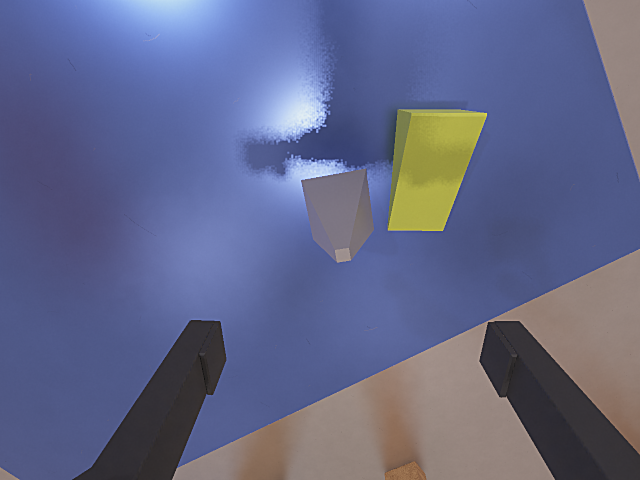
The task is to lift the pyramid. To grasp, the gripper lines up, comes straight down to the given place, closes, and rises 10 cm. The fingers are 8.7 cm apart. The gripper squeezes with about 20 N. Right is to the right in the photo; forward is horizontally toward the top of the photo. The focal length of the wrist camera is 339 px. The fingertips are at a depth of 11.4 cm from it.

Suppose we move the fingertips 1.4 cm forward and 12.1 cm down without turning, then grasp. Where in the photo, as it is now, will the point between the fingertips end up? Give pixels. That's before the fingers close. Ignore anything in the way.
[340, 198]

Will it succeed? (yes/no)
no

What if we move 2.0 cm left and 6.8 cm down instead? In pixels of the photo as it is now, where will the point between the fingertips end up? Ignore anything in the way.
[305, 252]

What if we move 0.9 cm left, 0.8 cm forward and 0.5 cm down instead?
[324, 311]

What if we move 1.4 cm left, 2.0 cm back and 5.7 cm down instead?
[316, 296]

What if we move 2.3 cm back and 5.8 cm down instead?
[343, 301]

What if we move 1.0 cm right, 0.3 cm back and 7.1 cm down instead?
[362, 256]

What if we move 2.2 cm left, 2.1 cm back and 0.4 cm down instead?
[290, 378]

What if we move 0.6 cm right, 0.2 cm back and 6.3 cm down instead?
[355, 260]

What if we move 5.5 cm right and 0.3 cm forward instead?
[520, 336]
